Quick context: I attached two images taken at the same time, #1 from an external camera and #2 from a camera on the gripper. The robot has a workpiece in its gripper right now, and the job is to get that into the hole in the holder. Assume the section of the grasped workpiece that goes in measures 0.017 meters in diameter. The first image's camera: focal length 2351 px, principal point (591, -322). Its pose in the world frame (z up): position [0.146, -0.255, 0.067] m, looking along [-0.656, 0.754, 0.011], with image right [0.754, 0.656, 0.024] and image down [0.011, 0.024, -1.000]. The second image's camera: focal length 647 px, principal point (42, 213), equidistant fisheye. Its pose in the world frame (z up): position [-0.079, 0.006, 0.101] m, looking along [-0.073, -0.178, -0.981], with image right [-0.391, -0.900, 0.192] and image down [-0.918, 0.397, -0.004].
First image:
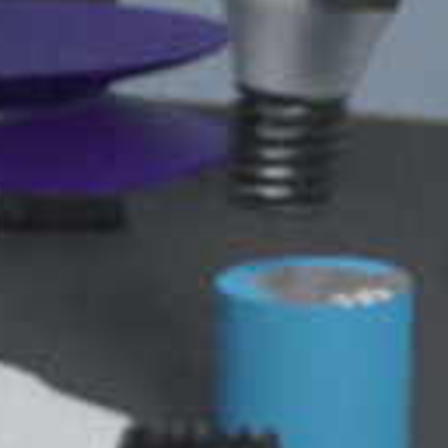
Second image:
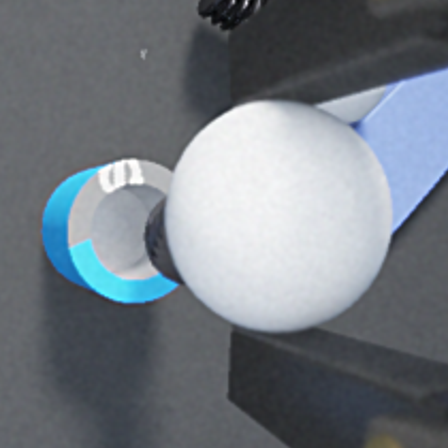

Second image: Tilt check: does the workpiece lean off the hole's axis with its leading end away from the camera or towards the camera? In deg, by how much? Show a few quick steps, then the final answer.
If it were straight, the workpiece would be seen about 24° from end-on
It's seen about 19° from end-on
Its back end leans 24 - 19 = 5° towards the camera, so its leading end points away from the camera
=> Away, 5°

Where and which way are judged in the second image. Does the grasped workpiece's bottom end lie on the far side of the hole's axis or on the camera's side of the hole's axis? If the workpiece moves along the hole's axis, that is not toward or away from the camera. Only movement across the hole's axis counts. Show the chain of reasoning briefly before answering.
The second image: leading end at (188, 237), hole at (137, 231)
The first image: leading end at (277, 199), hole at (314, 280)
Let g be the gap along the axis, d the offset away from the second image's camera, and s the offset downward in the second image
s ≈ 0.5 mm
In the second image it looks 9.1 mm out along the axis: 0.33 g + 0.94 d - 0.01 s = 9.1
In the first image it looks 11.0 mm out along the axis: 0.97 g - 0.06 d + 0.23 s = 11.0
Solving: g = 11.6 mm, d = 5.6 mm
=> Far side

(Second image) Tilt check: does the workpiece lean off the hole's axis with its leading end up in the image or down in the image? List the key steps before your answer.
Leading end at (188, 237)
30 mm back along its center line: (261, 220)
If it were straight, that would be at (279, 244)
The difference has a component of 22.8 px up in the image
At about 7.61 px/mm, that's 22.8 / 7.61 = 3.0 mm
Its back end leans asin(3.0 / 30) = 6° that way, so its leading end points down in the image
=> Down
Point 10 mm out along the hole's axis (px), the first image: (316, 209)
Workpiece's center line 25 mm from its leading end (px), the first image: (302, 23)
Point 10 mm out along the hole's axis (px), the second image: (156, 232)
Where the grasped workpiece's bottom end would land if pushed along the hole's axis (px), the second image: (164, 235)
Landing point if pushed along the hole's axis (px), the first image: (275, 282)
